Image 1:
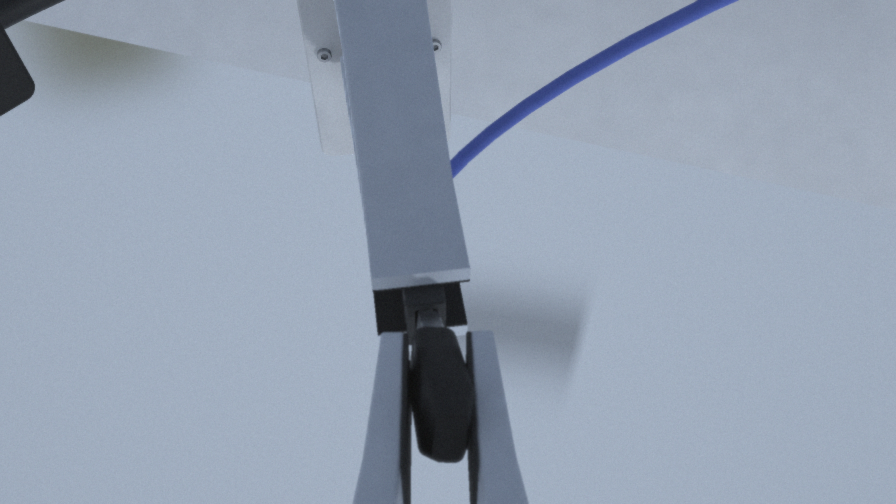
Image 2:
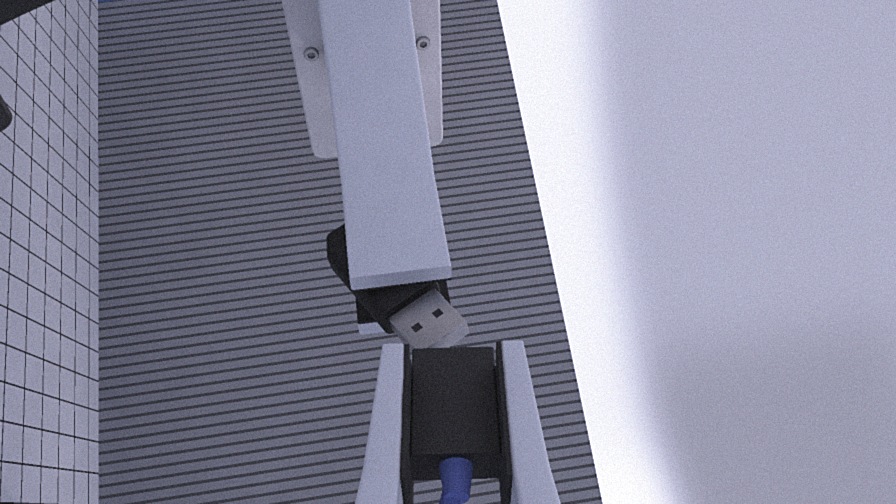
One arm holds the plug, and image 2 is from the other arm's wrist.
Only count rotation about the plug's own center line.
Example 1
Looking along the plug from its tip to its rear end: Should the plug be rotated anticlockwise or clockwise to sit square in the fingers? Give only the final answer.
clockwise
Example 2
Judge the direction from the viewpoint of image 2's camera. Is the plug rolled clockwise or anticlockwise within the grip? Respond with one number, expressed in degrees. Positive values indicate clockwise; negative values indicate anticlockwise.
-7
